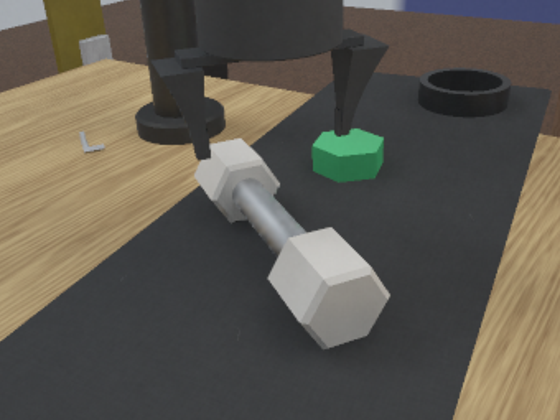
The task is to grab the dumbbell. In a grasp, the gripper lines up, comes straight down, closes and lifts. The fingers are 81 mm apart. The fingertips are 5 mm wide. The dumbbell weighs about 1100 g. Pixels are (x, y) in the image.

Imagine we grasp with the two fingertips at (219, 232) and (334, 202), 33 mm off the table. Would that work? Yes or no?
No
